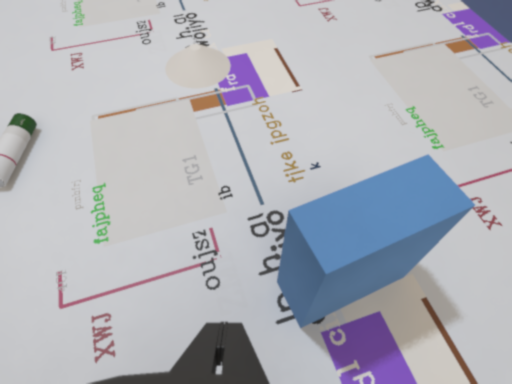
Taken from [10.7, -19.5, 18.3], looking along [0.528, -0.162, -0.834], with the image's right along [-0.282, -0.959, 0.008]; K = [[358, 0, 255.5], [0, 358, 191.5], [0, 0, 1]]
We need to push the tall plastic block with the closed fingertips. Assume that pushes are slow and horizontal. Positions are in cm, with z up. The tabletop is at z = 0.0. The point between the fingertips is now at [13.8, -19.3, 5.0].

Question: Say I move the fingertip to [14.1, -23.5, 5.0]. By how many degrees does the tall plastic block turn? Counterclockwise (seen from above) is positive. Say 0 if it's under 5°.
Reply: 9
